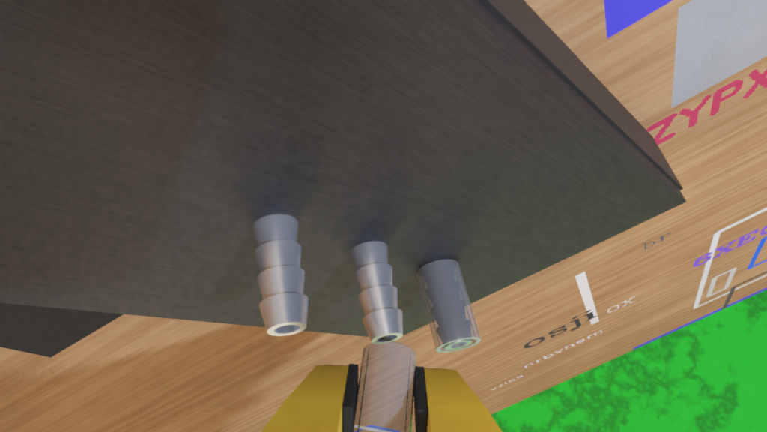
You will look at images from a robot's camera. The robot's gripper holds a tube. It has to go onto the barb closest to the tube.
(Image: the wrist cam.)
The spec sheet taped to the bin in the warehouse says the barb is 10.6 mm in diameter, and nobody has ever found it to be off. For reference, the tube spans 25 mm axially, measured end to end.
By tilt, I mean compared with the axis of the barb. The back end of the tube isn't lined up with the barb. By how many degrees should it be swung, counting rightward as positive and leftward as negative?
+16°
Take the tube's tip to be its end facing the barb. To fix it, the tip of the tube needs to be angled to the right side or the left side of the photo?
It needs to be angled to the left side.
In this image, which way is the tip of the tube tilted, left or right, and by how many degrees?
Right, 16 degrees
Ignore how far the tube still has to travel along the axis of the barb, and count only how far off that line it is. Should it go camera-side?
Yes.
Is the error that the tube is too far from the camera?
Yes
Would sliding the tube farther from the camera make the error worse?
Yes
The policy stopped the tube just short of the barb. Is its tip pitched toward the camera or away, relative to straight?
Its tip is pitched away from the camera.
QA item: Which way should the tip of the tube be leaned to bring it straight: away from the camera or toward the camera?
The tip should be leaned 15° toward the camera.
